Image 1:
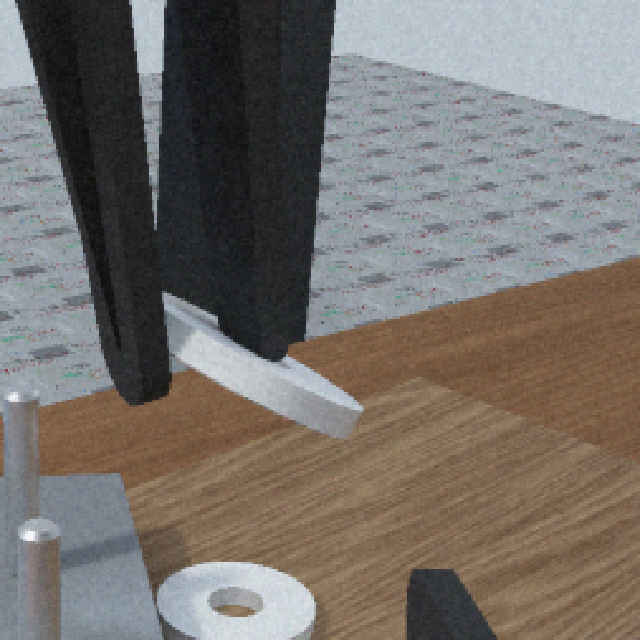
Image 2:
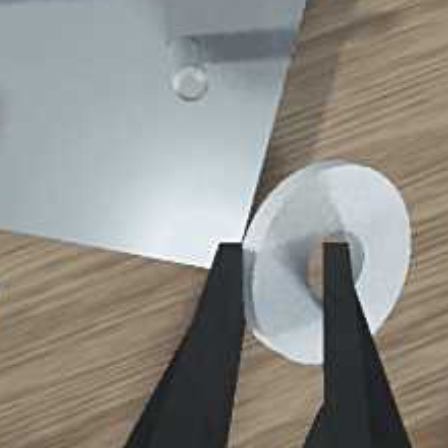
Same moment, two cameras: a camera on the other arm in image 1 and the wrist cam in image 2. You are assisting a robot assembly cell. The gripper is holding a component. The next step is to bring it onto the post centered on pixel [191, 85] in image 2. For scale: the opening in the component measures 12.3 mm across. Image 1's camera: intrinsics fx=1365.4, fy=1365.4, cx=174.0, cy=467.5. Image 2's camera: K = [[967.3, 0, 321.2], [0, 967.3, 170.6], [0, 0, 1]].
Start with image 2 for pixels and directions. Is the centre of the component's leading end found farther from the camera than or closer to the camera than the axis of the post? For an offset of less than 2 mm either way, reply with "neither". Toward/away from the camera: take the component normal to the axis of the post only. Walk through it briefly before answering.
Image 2: leading end at [320, 258], post at [191, 85]
Image 1: leading end at [235, 375], post at [39, 524]
Let g be the gap along the axis, d the offset away from image 2's camera, and s the offset to the right in image 2
s ≈ 10.8 mm
In image 2 it looks 33.5 mm out along the axis: 0.21 g + 0.97 d - 0.14 s = 33.5
In image 1 it looks 20.1 mm out along the axis: 0.87 g - 0.38 d + 0.3 s = 20.1
Solving: g = 32.1 mm, d = 29.1 mm
Final answer: Farther
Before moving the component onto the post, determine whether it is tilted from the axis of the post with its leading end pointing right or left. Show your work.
Leading end at [320, 258]
10 mm back along its center line: [358, 275]
If it were straight, that would be at [330, 281]
The difference has a component of 28.5 px right
At about 6.12 px/mm, that's 28.5 / 6.12 = 4.7 mm
Its tail end leans asin(4.7 / 10) = 28° that way, so its leading end points left
Final answer: Left
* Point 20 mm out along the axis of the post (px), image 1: [39, 407]
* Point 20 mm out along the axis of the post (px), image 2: [196, 108]
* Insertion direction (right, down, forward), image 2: [-0.17, -0.29, 0.94]
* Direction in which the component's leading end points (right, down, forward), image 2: [-0.63, -0.21, 0.75]
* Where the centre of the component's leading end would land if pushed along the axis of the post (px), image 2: [292, 199]
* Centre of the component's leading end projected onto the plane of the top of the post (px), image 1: [221, 578]
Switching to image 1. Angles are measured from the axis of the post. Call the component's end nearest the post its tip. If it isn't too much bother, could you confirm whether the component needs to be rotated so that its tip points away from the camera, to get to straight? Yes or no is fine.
Yes
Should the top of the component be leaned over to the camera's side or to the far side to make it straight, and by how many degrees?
To the camera's side, 13 degrees.
